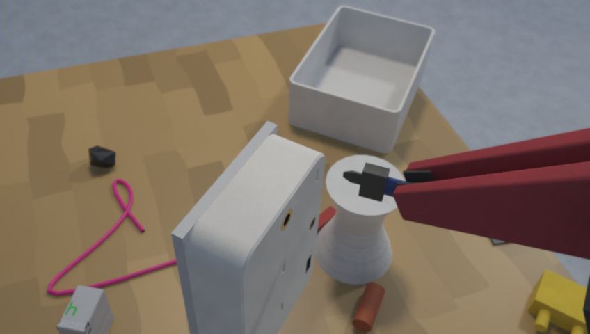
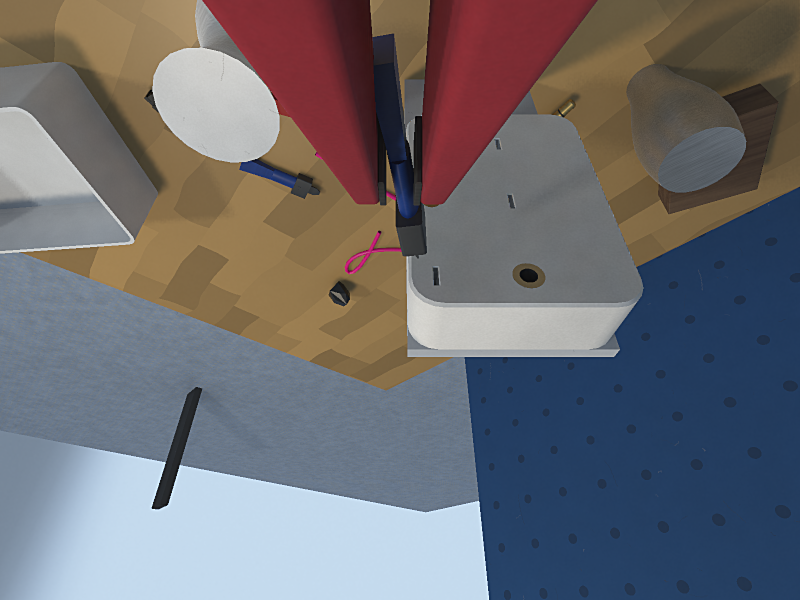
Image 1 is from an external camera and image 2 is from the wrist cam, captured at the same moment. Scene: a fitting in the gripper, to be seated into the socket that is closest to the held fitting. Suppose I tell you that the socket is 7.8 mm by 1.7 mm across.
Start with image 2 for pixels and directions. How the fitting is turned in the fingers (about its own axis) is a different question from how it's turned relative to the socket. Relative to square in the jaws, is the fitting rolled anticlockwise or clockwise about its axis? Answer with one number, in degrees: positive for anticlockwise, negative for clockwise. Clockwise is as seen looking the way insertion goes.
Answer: 0

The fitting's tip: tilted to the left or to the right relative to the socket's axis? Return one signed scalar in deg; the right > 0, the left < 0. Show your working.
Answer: Tip at (417, 254)
50 mm back along its center line: (389, 102)
If it were straight, that would be at (425, 98)
The difference has a component of 35.6 px to the left
At about 4.57 px/mm, that's 35.6 / 4.57 = 7.8 mm
Its rear end leans asin(7.8 / 50) = 9° that way, so its tip points to the right
Final answer: 9

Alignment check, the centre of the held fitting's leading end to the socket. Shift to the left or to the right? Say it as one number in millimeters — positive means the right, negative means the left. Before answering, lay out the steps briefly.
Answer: Tip at (417, 254), socket at (436, 275)
Gap along the axis ≈ 10.3 mm
Pushed straight in, it lands at (416, 275)
Its miss has a component of 19.2 px to the left
Scale that way ≈ 3.04 px/mm
Offset = 19.2 / 3.04 = 6.3 mm
Final answer: 6.3

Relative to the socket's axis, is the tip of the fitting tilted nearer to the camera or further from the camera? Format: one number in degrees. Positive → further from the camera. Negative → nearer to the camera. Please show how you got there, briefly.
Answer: If it were straight, the fitting would be seen about 43° from end-on
It's seen about 42° from end-on
Its rear end leans 43 - 42 = 1° nearer to the camera, so its tip points further from the camera
Final answer: 1

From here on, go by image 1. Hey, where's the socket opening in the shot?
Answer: (317, 175)

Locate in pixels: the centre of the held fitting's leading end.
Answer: (343, 174)

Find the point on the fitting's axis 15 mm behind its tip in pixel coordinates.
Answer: (374, 182)

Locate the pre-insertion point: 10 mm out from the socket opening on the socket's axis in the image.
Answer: (336, 182)

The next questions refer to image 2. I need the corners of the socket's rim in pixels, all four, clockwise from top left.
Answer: (433, 266), (438, 266), (439, 284), (434, 284)

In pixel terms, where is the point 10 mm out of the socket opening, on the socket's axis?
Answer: (438, 254)

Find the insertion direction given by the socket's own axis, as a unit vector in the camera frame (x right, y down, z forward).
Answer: [0.00, 0.60, 0.80]

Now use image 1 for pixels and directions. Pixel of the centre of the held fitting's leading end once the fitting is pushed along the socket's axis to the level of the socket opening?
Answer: (323, 166)
